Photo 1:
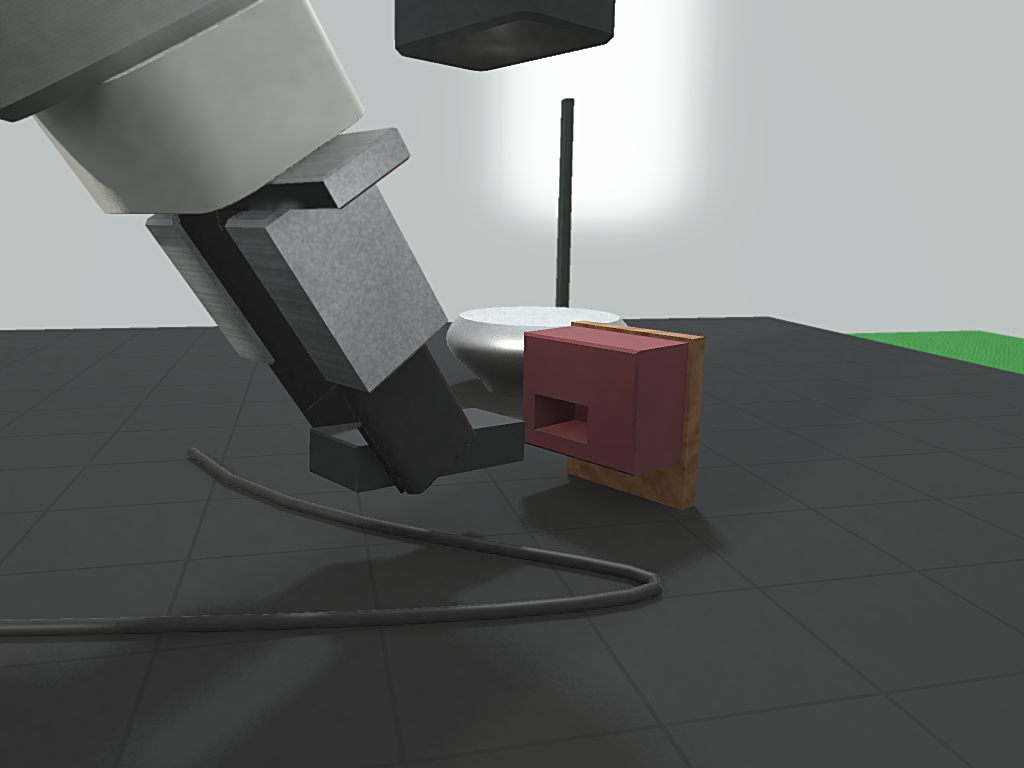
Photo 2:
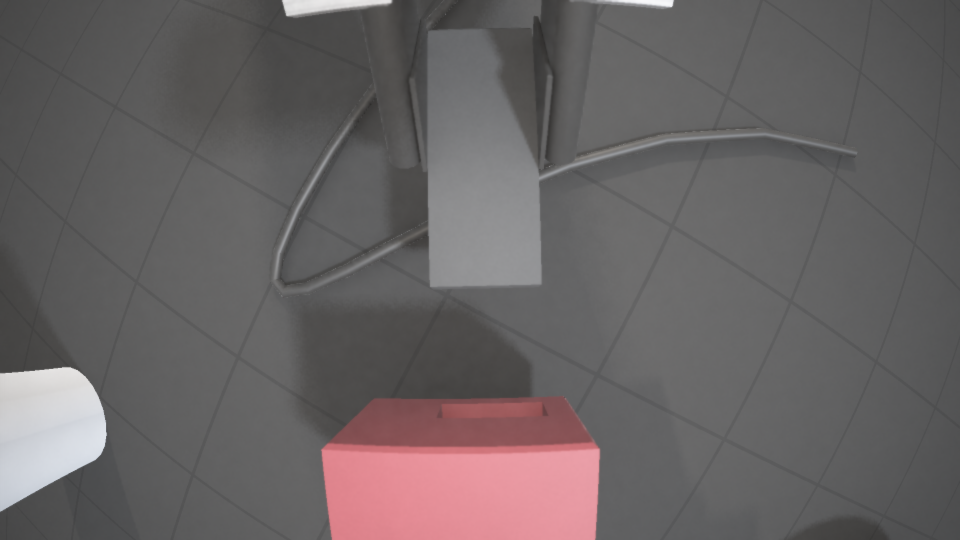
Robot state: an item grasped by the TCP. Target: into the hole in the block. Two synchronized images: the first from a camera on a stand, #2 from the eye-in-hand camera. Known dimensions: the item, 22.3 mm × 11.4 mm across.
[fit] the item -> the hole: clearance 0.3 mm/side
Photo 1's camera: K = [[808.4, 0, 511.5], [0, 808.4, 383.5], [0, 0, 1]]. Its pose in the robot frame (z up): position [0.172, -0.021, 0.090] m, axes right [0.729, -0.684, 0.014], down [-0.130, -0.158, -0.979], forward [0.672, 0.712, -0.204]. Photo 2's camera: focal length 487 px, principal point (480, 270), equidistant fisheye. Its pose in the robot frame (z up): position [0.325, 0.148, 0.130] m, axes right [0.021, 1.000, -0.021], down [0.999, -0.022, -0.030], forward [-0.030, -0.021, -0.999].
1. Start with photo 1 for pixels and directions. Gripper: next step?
Swing the item's rear end 3.0 degrees down in the image, pivoting on its leading end. Move the item 0.8 mm away from the camera. Then guide it straight in.
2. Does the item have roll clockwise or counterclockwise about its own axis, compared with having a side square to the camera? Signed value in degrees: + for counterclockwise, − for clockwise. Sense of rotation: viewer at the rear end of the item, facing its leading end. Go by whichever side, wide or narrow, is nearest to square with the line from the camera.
-17.1
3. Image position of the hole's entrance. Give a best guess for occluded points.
(560, 418)
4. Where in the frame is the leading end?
(499, 433)
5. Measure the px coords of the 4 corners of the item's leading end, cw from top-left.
(476, 409), (525, 422), (523, 458), (475, 443)
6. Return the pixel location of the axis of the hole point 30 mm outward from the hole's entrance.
(488, 434)
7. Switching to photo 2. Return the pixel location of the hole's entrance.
(492, 410)
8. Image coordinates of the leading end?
(485, 286)
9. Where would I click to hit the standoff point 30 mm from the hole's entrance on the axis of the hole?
(489, 270)
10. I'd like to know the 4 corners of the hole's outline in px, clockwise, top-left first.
(441, 404), (542, 402), (548, 415), (436, 418)
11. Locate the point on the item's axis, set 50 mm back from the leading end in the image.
(480, 60)
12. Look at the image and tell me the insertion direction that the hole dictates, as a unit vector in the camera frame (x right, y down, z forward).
[0.02, 1.00, -0.03]
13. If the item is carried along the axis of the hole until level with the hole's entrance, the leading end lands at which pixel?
(488, 410)
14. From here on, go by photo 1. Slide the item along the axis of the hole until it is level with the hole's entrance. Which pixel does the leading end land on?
(562, 418)
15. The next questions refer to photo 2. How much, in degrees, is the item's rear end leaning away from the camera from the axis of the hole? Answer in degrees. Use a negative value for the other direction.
-3.2
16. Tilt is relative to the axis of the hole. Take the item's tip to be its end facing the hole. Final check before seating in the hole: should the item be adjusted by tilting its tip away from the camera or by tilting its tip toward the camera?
It should be adjusted by tilting its tip 3.2° toward the camera.
